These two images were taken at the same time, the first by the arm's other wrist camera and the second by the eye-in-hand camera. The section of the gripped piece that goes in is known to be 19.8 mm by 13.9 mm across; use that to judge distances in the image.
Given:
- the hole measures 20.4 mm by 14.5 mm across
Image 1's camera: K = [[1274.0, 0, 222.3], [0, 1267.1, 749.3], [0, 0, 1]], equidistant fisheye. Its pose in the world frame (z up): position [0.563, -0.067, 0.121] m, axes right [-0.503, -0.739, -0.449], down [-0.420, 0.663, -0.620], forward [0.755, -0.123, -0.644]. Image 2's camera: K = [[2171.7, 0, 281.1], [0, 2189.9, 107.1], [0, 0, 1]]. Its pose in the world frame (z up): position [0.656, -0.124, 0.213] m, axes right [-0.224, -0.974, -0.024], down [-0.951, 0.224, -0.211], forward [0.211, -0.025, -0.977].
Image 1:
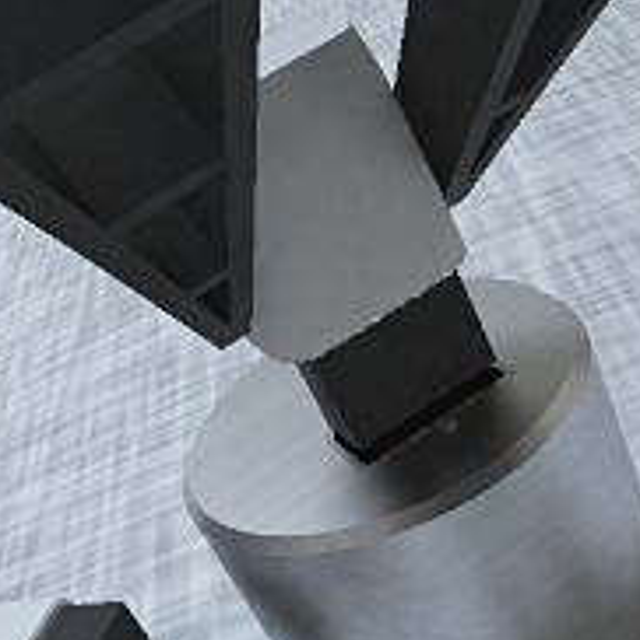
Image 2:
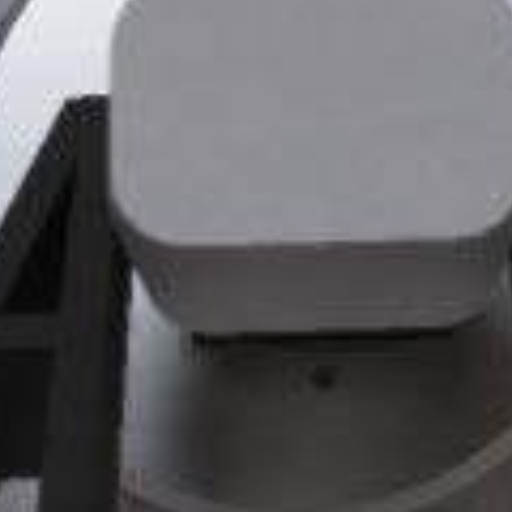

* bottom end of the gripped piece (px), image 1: x=403, y=388
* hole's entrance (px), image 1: x=408, y=399
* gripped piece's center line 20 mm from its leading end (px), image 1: x=332, y=249
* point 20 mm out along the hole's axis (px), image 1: x=341, y=263
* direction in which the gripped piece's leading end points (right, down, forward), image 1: [0.46, 0.65, 0.61]
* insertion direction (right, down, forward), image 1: [0.45, 0.62, 0.64]
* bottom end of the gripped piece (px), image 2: x=319, y=246
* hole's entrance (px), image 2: x=319, y=249
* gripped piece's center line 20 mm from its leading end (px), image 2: x=318, y=190
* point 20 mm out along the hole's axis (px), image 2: x=317, y=206
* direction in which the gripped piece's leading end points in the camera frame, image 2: [0.02, 0.26, 0.97]
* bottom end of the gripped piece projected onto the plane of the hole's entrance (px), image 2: x=319, y=249
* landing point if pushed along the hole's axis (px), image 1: x=408, y=399

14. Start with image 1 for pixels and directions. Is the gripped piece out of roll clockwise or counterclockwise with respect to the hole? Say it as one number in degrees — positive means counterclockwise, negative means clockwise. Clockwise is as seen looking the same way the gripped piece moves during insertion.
-0.3

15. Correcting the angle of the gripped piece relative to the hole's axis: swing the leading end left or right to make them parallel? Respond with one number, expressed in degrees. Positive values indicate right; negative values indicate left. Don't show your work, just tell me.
-0.5

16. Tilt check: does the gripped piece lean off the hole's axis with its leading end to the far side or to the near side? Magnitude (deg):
2.5° to the near side

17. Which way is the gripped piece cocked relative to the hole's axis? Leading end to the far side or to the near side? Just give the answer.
near side
